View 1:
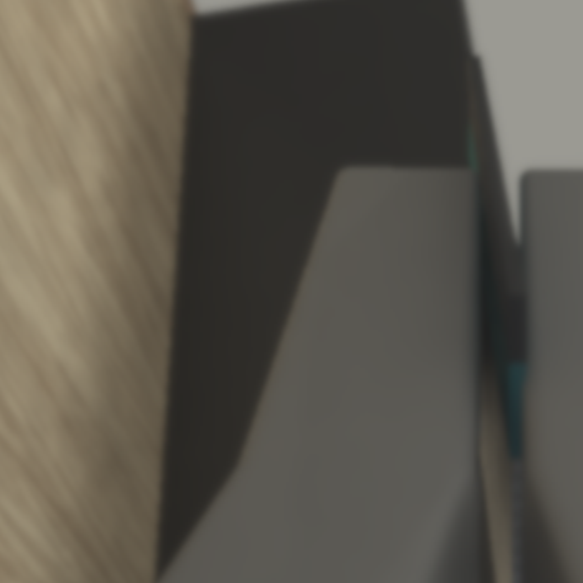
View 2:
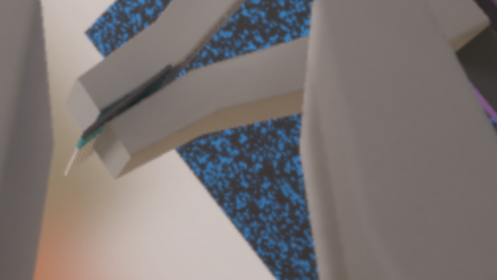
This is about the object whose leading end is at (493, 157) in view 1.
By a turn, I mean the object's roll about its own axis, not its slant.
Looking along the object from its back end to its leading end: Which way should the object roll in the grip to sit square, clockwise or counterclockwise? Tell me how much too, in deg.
6° counterclockwise

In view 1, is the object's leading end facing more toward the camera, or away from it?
toward

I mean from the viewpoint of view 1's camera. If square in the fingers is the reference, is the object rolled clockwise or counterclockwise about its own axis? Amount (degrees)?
6° counterclockwise

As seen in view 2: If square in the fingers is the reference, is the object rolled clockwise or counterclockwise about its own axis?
counterclockwise
